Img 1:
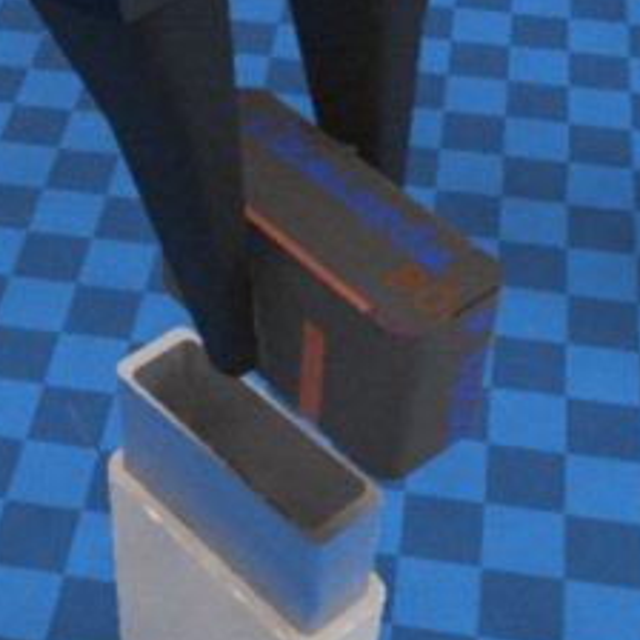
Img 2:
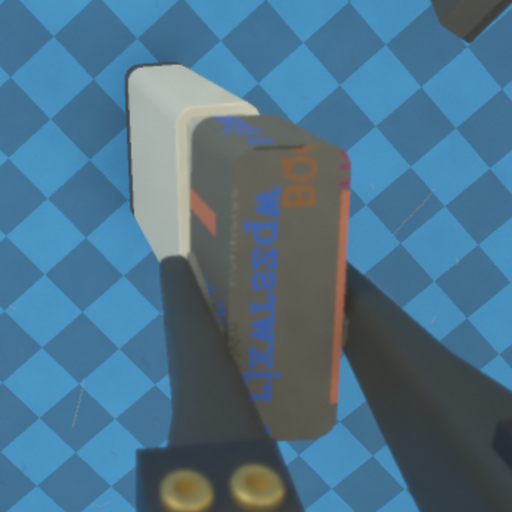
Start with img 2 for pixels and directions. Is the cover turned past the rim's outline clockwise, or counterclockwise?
clockwise

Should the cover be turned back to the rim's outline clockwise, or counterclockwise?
counterclockwise

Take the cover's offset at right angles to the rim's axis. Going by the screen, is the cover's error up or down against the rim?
The error is up on the screen.

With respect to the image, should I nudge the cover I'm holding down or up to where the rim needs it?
down

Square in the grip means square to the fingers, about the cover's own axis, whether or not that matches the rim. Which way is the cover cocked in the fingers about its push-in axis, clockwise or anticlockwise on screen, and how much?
clockwise, 3°

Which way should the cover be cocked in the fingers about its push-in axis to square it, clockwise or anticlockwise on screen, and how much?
anticlockwise, 3°

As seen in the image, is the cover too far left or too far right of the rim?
Too far left
